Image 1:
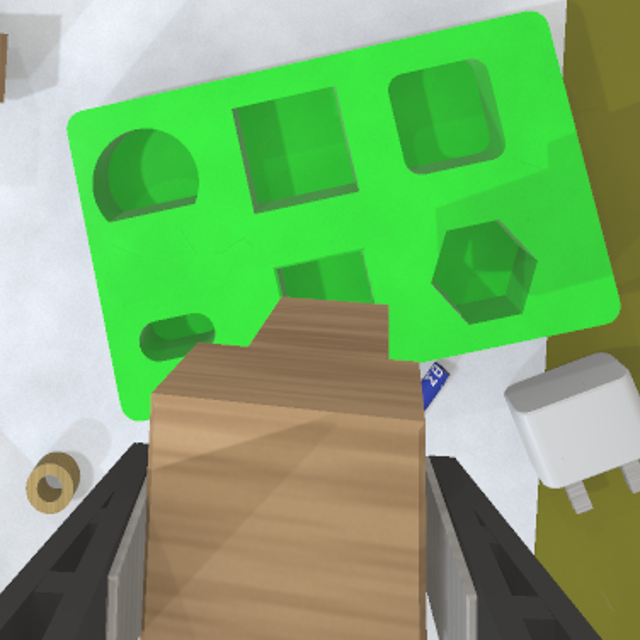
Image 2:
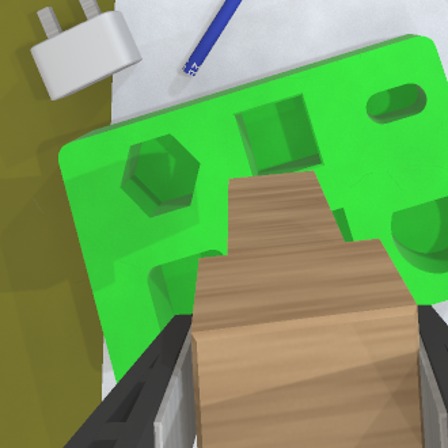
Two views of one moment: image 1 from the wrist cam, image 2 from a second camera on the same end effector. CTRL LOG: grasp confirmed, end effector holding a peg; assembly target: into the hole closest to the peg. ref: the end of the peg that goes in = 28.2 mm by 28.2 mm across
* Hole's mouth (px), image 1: (329, 304)
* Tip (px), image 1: (333, 357)
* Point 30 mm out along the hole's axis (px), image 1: (333, 336)
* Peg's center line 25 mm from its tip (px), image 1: (324, 393)
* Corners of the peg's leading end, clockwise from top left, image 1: (281, 296), (388, 304), (388, 421), (279, 409)
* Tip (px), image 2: (274, 217)
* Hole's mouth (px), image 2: (277, 139)
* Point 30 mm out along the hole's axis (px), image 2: (273, 156)
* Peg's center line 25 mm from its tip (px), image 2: (280, 255)
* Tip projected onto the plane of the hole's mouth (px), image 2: (283, 160)
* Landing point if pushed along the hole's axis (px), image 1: (323, 277)
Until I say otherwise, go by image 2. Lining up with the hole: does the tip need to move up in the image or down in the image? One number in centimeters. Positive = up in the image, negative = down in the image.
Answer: 0.9
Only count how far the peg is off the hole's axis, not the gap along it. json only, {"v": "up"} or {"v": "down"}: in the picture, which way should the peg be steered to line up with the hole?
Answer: {"v": "up"}
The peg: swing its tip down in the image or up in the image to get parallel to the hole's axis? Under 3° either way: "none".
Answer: Down
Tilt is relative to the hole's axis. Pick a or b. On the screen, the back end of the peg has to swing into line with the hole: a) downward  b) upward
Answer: b
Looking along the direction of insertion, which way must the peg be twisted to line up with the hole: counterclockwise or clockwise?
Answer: counterclockwise
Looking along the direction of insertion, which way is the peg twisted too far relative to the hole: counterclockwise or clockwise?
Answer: clockwise
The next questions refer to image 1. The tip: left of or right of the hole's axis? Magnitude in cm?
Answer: 0.1 cm left
